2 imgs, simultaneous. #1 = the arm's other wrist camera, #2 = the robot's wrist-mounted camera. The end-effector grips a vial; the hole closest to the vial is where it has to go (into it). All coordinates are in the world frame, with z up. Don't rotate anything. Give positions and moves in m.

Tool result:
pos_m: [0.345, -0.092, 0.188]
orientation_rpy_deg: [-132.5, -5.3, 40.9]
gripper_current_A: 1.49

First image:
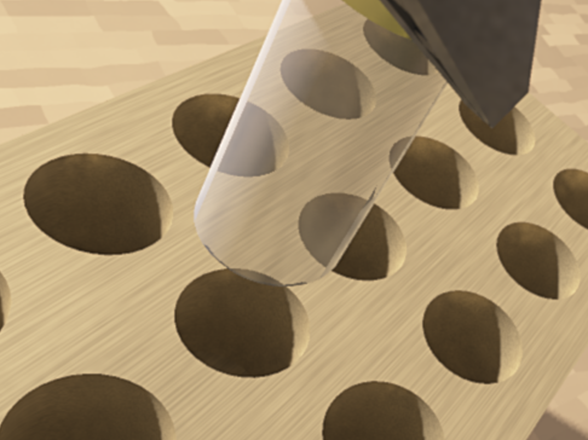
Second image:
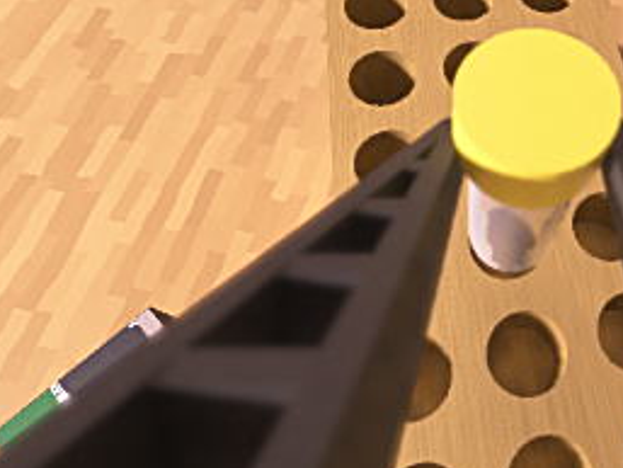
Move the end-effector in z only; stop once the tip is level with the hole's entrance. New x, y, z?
[0.345, -0.092, 0.160]

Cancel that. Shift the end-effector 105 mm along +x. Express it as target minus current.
[0.105, 0.000, 0.000]
